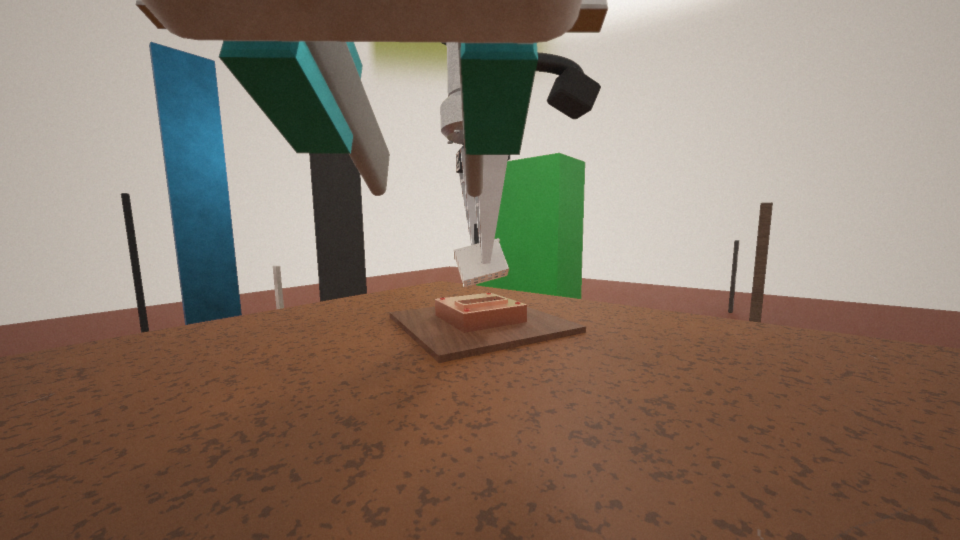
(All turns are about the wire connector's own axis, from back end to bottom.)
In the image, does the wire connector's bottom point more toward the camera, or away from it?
Toward
